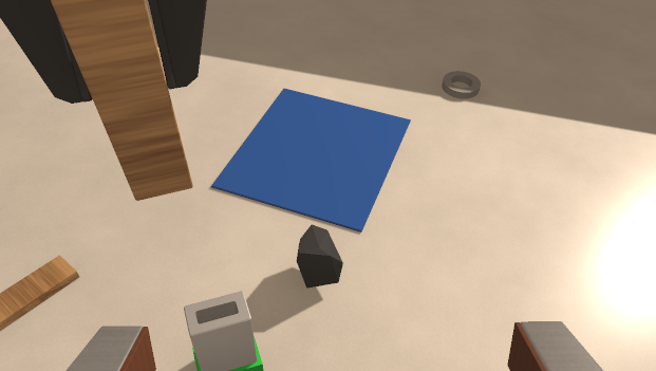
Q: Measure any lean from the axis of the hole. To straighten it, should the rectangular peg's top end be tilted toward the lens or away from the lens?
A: Away from the lens, 9 degrees.

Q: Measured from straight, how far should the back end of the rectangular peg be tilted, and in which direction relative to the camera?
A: 9°, away from the camera

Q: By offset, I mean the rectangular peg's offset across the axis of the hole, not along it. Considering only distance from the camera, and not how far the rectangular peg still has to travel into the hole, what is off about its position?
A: It is too close to the camera

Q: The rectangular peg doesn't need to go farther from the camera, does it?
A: Yes, it does.

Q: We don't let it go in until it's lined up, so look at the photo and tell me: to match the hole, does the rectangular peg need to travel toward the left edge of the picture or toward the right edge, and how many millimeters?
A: Toward the right edge, 5.9 mm
